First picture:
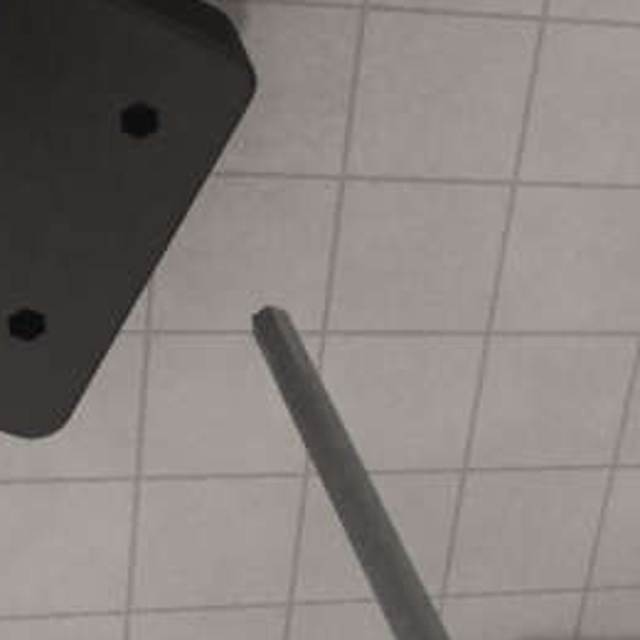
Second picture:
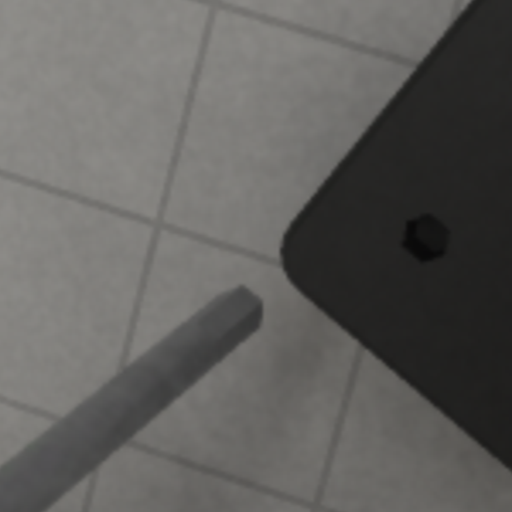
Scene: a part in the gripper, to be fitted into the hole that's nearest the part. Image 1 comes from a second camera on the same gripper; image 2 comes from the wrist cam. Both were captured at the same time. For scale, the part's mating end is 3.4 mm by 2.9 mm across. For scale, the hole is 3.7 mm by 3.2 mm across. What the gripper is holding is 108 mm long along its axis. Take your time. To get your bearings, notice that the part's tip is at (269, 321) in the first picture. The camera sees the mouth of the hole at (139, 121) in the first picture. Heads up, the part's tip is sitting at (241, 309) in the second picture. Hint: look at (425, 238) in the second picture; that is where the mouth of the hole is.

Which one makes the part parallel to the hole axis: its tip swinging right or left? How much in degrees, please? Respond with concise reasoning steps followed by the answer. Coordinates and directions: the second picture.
Tip at (241, 309)
30 mm back along its center line: (77, 443)
If it were straight, that would be at (90, 424)
The difference has a component of 13.1 px left
At about 17.0 px/mm, that's 13.1 / 17.0 = 0.8 mm
Its back end leans asin(0.8 / 30) = 2° that way, so its tip points right
Answer: left, 2 degrees
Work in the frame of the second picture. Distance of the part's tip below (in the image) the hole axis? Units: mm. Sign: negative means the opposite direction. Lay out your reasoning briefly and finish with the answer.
Tip at (241, 309), hole at (425, 238)
Gap along the axis ≈ 33.4 mm
Pushed straight in, it lands at (368, 211)
Its miss has a component of 23.1 px toward the top of the picture
Scale that way ≈ 13.27 px/mm
Offset = 23.1 / 13.27 = 1.7 mm
Answer: -1.7
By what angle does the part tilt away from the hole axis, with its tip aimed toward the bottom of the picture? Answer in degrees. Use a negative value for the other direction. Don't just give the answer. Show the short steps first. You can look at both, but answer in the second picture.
Tip at (241, 309)
30 mm back along its center line: (77, 443)
If it were straight, that would be at (90, 424)
The difference has a component of 20.1 px toward the bottom of the picture
At about 17.14 px/mm, that's 20.1 / 17.14 = 1.2 mm
Its back end leans asin(1.2 / 30) = 2° that way, so its tip points toward the top of the picture
Answer: -2
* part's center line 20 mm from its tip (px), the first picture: (331, 449)
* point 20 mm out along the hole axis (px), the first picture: (182, 231)
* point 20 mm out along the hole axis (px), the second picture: (358, 296)
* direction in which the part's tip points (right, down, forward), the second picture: [0.35, -0.30, 0.89]
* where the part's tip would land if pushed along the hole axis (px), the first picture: (190, 129)
